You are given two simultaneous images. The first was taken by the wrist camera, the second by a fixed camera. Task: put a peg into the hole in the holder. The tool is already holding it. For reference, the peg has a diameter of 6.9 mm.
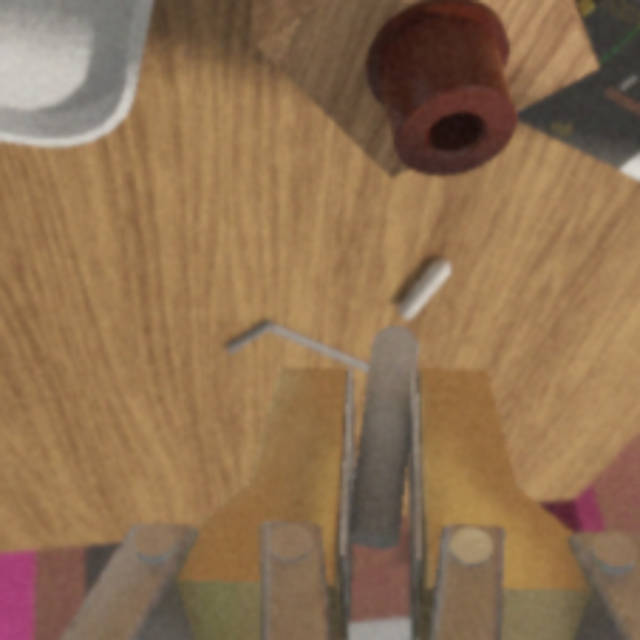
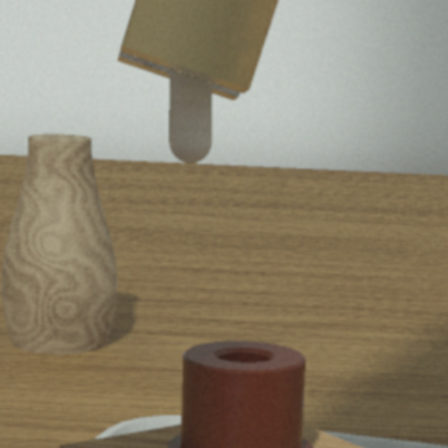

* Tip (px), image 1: (397, 329)
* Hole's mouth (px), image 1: (456, 135)
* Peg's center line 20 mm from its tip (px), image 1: (383, 453)
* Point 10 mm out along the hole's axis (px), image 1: (469, 186)
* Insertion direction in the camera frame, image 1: [-0.13, -0.88, 0.45]
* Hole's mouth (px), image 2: (244, 354)
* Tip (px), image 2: (190, 162)
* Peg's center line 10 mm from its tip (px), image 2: (190, 99)
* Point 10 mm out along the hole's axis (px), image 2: (246, 292)
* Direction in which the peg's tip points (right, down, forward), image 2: [-0.01, 1.00, 0.01]
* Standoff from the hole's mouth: 27.8 mm
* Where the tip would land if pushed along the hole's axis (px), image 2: (186, 333)
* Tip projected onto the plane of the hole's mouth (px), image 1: (369, 182)

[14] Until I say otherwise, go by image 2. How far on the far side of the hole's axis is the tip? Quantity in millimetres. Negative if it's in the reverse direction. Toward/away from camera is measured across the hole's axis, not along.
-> 12.8

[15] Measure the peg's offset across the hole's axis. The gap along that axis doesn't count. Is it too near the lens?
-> No

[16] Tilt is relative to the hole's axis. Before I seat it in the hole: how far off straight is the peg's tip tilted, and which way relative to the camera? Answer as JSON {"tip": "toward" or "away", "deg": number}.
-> {"tip": "toward", "deg": 15}

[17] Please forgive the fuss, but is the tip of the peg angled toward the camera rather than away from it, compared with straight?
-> Yes

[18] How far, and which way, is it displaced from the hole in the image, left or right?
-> 9.4 mm left
